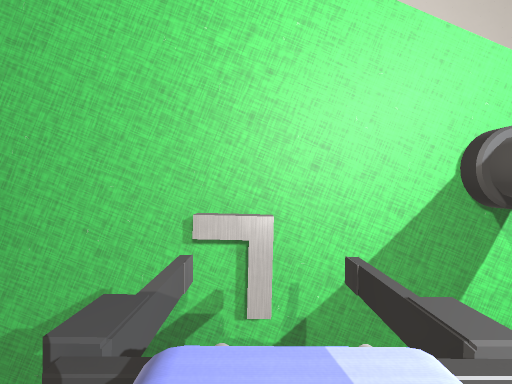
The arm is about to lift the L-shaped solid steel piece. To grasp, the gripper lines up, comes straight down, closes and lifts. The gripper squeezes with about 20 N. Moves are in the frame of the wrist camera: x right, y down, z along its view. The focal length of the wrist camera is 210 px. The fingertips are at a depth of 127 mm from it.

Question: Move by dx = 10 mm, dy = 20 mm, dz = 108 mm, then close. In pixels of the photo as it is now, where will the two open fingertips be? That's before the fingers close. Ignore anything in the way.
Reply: (230, 251) and (313, 252)

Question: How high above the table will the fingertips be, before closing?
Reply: 5 mm

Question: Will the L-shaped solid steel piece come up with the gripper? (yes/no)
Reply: yes
